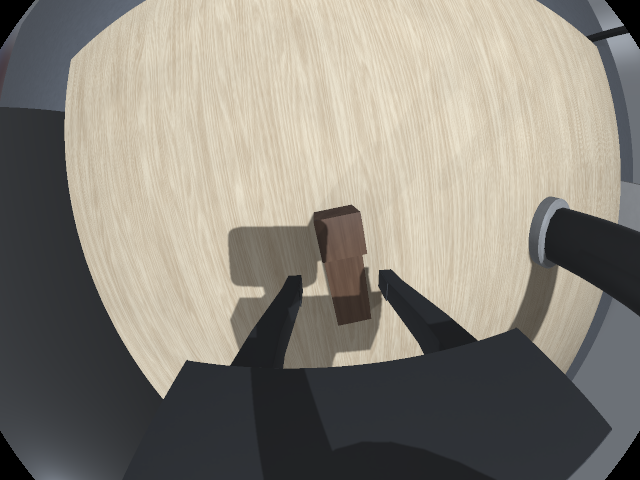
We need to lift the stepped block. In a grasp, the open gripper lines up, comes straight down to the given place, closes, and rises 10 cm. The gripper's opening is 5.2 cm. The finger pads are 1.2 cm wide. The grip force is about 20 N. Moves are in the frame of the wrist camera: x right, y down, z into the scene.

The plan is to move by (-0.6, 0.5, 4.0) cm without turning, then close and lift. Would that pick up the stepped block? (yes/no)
no
